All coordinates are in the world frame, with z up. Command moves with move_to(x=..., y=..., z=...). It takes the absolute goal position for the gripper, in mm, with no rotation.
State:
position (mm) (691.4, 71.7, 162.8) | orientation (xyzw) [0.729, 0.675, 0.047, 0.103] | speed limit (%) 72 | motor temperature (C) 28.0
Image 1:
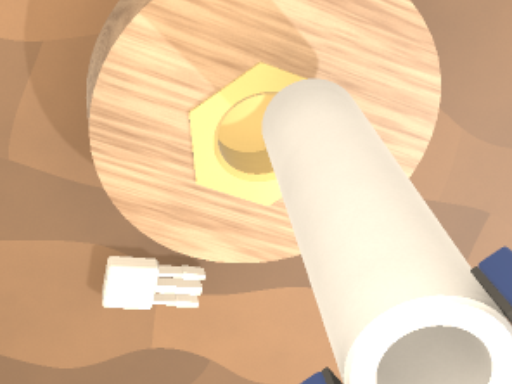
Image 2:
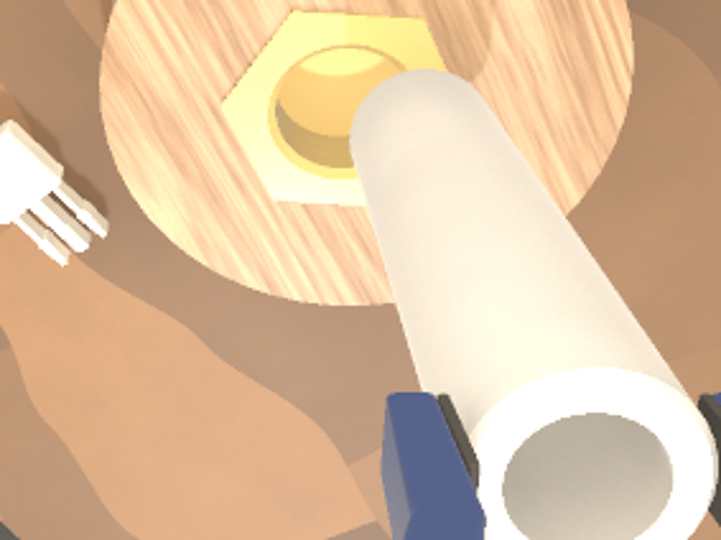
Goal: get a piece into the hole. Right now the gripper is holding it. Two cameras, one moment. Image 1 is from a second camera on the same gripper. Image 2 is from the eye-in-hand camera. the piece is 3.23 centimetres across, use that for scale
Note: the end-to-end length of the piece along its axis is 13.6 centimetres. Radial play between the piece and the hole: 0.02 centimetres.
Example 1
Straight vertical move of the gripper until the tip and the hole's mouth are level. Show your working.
Now at (691.4, 71.7, 162.8)
Move by (0.0, 0.0, -12.3)
x: 691.4 + 0.0 = 691.4
y: 71.7 + 0.0 = 71.7
z: 162.8 - 12.3 = 150.5
=> move_to(x=691.4, y=71.7, z=150.5)
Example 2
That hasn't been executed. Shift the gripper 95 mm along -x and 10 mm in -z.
move_to(x=596.4, y=71.7, z=152.8)
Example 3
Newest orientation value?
[0.729, 0.675, 0.047, 0.103]
